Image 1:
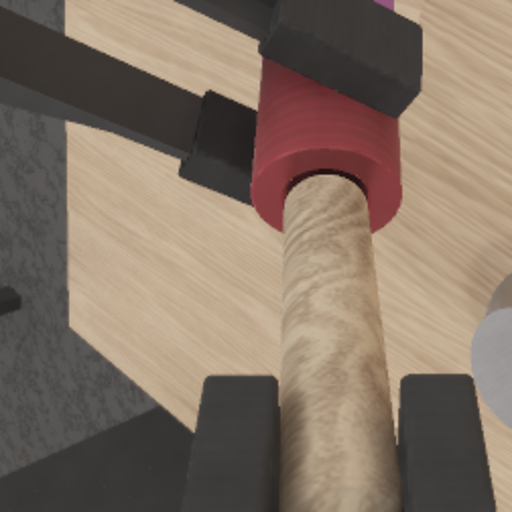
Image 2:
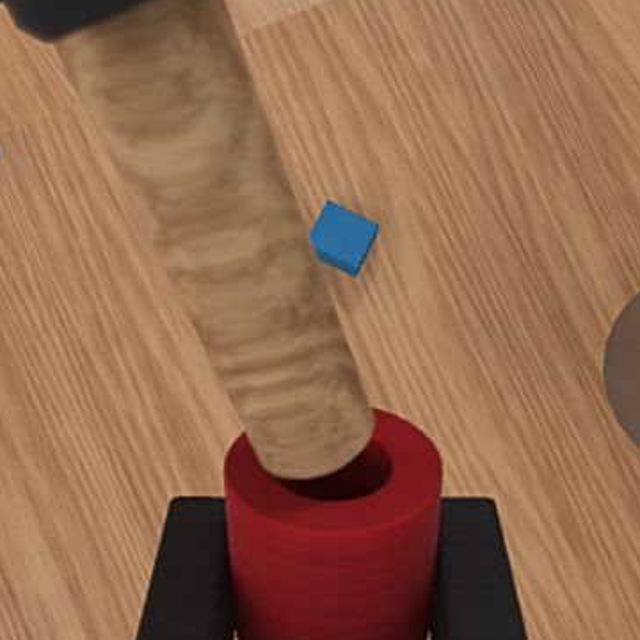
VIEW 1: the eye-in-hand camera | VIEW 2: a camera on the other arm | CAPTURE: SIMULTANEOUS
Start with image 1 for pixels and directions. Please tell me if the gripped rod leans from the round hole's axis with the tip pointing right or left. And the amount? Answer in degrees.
2° left
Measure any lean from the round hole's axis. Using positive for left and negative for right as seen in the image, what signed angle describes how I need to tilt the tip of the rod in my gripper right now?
-2°
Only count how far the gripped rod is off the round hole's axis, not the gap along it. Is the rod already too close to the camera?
Yes
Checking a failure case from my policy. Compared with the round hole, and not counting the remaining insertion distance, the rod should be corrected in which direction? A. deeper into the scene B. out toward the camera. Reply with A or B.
A
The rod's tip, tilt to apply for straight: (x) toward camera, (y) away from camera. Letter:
x
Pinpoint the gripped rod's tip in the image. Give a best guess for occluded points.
(325, 204)
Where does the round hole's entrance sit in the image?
(326, 199)
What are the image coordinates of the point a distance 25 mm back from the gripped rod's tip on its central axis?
(330, 291)
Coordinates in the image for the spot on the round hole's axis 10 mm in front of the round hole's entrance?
(325, 243)
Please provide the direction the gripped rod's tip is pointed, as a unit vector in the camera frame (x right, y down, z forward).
[-0.06, -0.56, 0.83]
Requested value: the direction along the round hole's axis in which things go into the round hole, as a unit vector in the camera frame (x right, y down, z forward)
[-0.01, -0.79, 0.61]
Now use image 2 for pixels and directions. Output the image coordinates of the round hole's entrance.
(333, 459)
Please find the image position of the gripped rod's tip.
(320, 445)
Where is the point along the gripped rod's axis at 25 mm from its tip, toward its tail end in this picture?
(247, 273)
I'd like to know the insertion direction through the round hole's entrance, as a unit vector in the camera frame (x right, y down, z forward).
[-0.01, 0.86, 0.51]
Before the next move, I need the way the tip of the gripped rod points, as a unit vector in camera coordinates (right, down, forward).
[0.28, 0.76, 0.59]
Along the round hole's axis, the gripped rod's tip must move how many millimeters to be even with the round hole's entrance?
2.9 mm
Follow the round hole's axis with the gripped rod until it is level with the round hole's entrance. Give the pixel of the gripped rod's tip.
(320, 464)
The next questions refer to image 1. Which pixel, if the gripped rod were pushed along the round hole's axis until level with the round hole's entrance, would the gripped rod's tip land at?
(326, 192)
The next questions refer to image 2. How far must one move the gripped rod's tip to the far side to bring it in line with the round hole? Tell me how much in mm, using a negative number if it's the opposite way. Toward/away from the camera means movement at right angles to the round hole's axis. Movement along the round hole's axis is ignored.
1.0
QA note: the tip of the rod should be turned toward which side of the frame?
Left
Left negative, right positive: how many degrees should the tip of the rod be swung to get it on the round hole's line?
-17°
